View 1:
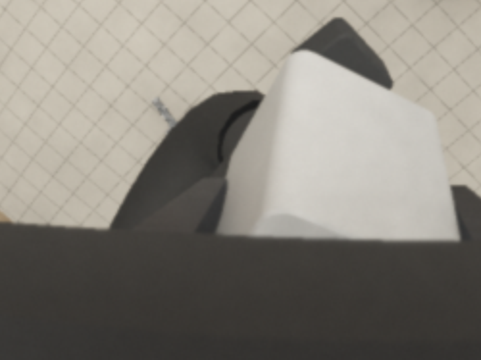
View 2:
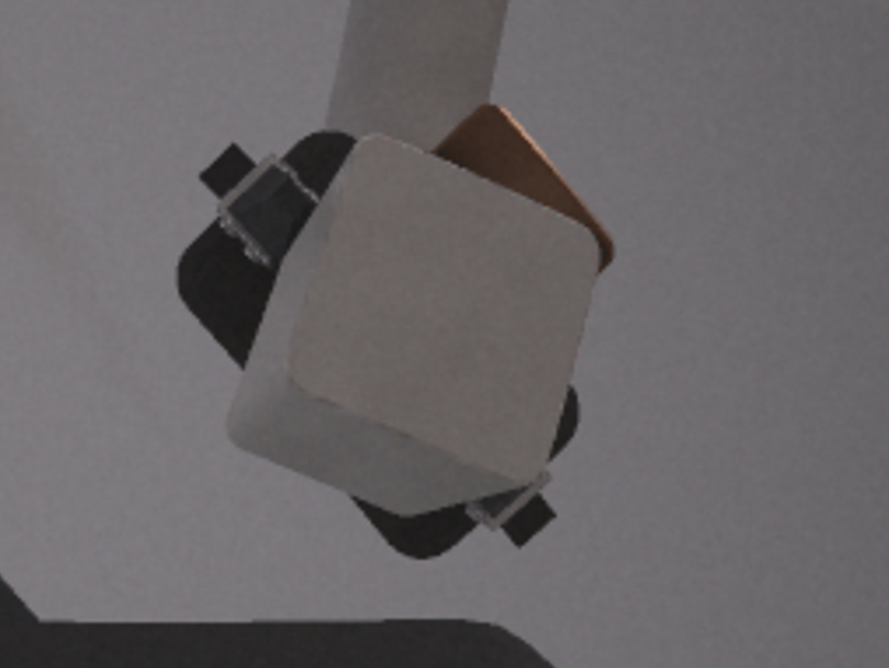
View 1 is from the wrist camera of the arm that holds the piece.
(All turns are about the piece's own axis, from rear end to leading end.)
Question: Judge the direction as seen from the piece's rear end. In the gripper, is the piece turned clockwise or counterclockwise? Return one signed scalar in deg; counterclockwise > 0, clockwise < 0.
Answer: -28
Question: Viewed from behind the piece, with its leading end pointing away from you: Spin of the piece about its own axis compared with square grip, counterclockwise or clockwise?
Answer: clockwise
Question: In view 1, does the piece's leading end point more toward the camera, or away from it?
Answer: away
